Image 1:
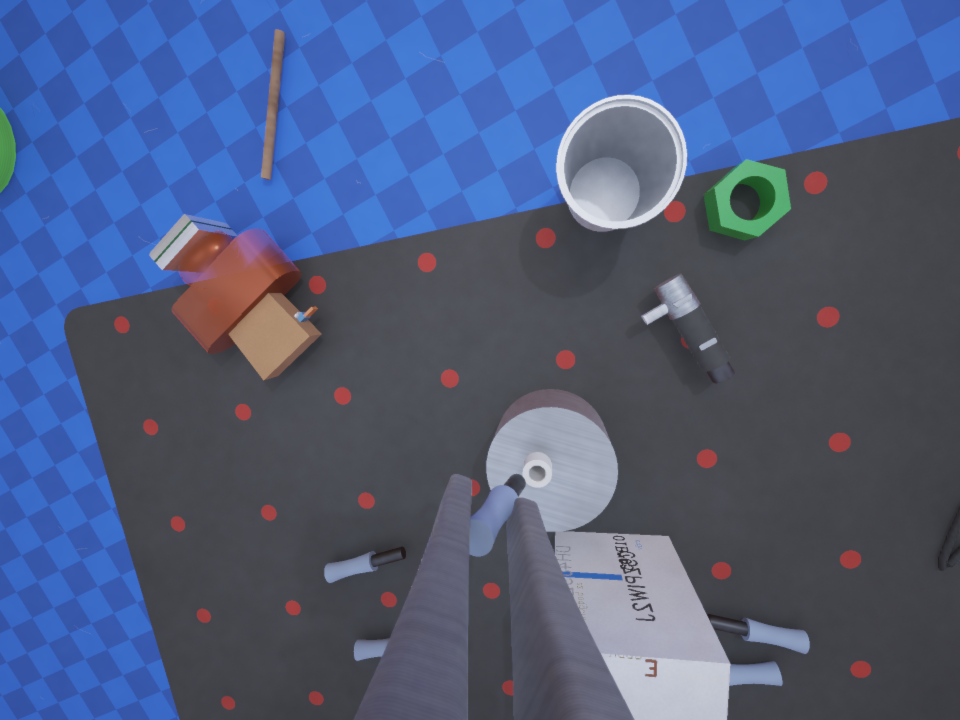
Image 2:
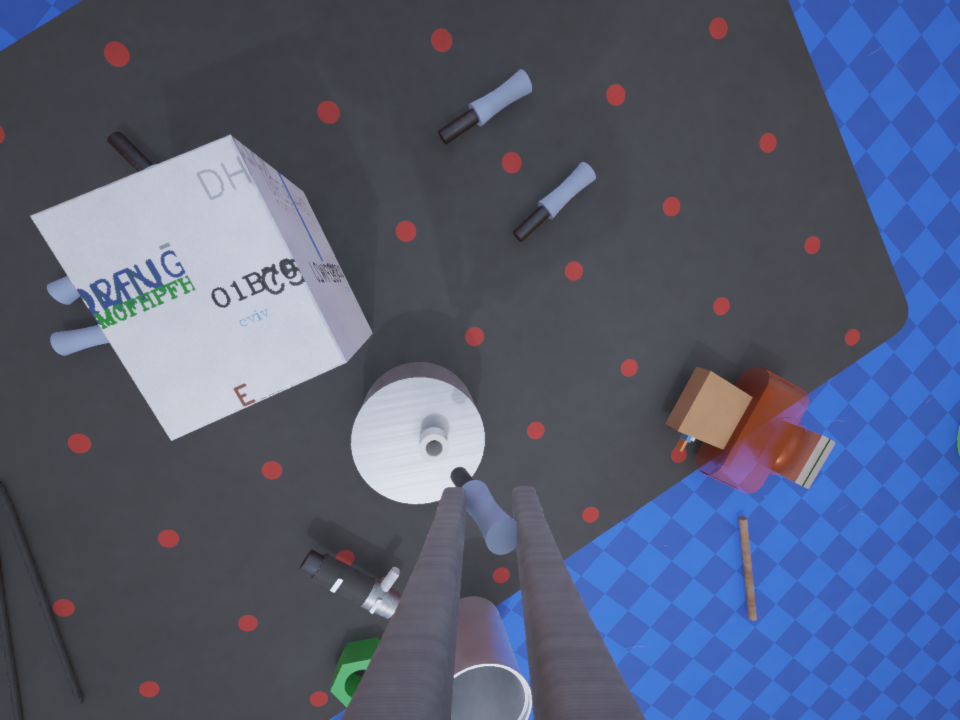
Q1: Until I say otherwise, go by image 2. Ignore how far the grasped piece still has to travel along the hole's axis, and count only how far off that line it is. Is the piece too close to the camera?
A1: No.

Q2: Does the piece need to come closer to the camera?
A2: Yes.

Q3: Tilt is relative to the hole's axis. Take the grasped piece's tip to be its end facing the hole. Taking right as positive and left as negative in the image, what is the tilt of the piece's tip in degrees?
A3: -11°

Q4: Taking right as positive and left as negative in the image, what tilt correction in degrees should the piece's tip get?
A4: 11°

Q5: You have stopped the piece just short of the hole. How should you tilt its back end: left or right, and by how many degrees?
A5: Left, 11°

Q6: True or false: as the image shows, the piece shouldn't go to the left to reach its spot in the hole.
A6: False

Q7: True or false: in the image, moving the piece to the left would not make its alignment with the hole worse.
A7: True
